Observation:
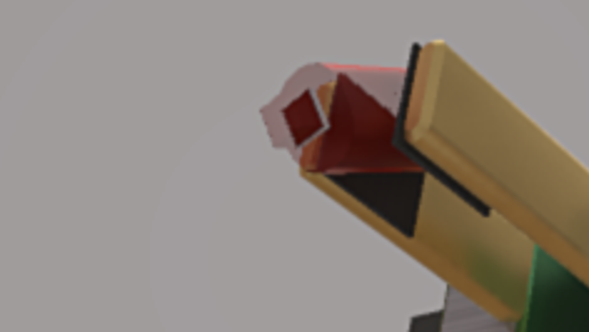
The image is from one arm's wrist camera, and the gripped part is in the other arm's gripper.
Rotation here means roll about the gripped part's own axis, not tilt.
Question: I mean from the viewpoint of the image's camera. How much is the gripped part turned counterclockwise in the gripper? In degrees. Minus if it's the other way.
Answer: +14
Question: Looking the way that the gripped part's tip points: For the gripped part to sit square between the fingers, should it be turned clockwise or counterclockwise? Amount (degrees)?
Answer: Counterclockwise, 14 deg
